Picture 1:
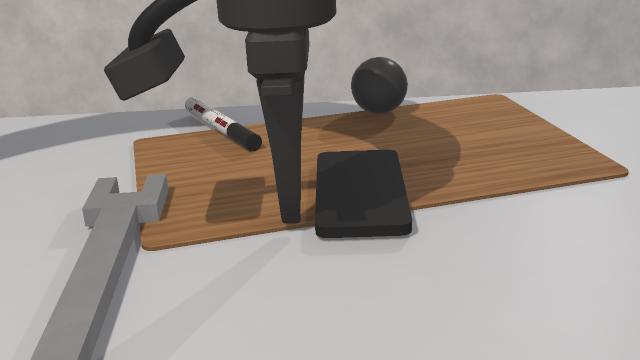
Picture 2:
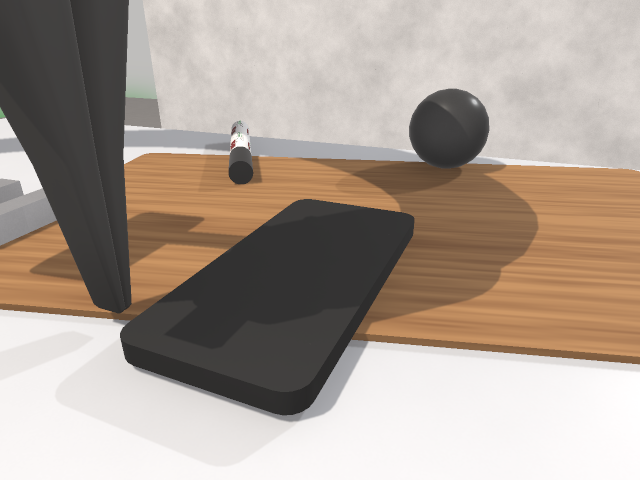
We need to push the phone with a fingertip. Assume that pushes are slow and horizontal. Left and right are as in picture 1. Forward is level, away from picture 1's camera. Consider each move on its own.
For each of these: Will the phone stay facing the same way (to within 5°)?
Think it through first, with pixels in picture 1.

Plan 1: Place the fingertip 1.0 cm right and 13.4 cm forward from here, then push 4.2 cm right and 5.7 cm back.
Center of mass: (360, 189)
Path: (307, 151) to (360, 175)
Looking along the push, its line passes 1.6 cm left of the center of mass.
Pushing on the left turns it clockwise.
Answer: No

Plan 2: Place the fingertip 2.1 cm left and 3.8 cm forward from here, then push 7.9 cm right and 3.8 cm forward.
Center of mass: (360, 189)
Path: (264, 199) to (367, 175)
Looking along the push, its line passes 2.0 cm left of the center of mass.
Pushing on the left turns it clockwise.
Answer: No
